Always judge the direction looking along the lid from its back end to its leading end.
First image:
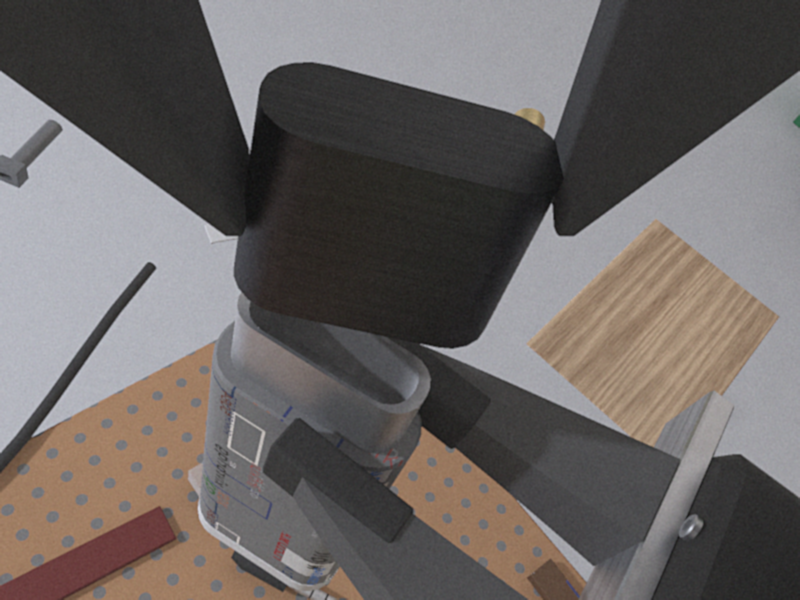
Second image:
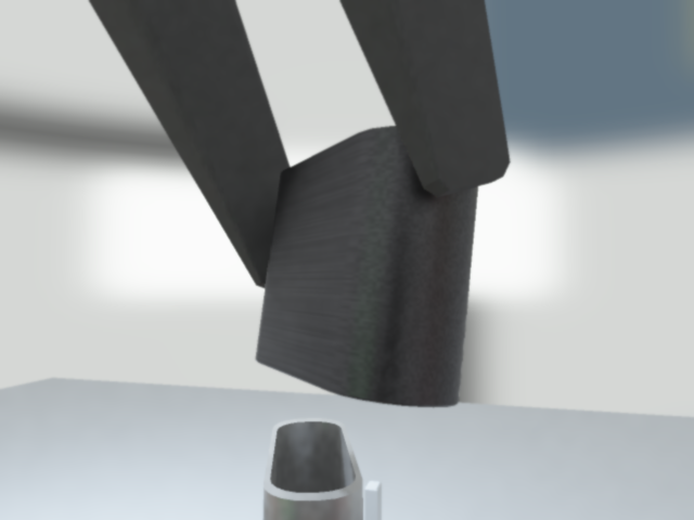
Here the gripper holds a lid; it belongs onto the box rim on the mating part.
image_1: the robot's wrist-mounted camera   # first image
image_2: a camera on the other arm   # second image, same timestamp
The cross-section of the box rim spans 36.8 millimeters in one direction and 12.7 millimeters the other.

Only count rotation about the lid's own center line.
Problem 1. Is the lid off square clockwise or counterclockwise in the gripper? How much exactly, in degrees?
Clockwise, 3 degrees
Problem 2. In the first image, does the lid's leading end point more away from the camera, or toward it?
Away
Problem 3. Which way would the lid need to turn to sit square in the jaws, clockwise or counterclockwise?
Counterclockwise
